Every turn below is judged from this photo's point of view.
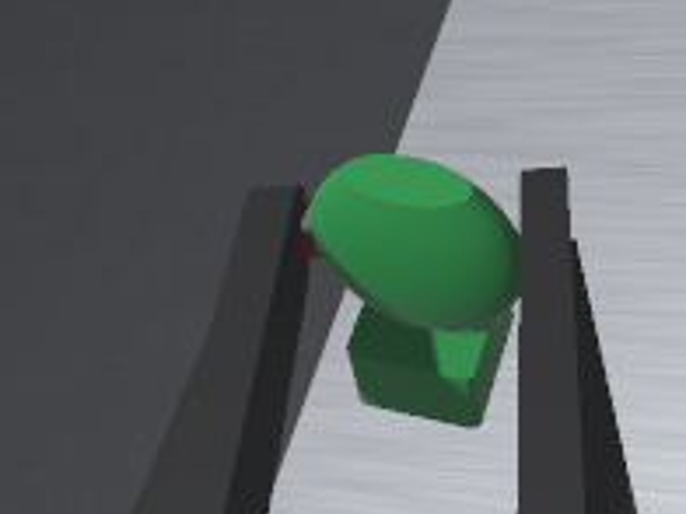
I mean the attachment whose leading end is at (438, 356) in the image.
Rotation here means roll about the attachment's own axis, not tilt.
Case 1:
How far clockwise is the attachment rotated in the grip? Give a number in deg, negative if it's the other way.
+17
